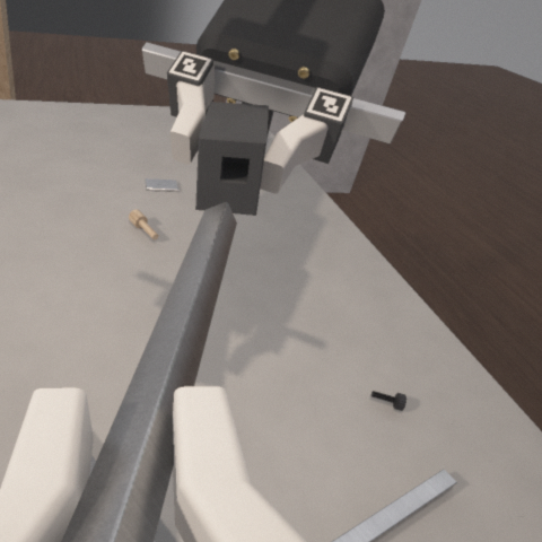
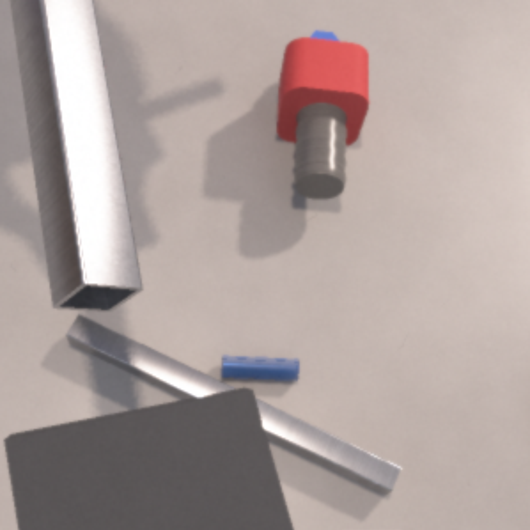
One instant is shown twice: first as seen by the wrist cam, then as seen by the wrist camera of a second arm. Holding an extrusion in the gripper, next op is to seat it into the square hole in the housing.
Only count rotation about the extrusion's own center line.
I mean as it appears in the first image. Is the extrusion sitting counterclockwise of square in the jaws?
yes
